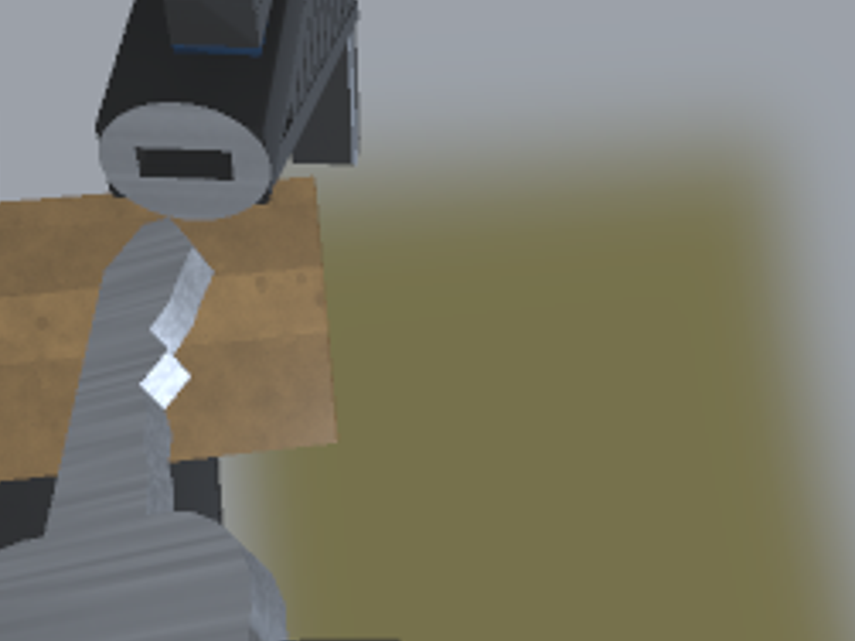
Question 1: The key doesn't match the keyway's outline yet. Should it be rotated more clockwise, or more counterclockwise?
It should be rotated more clockwise.
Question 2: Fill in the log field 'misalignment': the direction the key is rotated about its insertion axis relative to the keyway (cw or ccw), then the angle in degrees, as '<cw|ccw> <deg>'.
ccw 23
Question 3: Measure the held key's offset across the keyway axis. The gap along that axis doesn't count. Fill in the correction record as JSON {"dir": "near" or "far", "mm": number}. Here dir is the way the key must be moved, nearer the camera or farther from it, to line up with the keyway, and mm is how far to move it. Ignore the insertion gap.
{"dir": "far", "mm": 5.0}
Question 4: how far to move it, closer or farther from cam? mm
farther, 5.0 mm
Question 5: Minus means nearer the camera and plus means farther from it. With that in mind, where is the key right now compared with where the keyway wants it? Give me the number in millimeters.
-5.0 mm
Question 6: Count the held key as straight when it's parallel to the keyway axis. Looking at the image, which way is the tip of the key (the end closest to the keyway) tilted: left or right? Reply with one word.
left
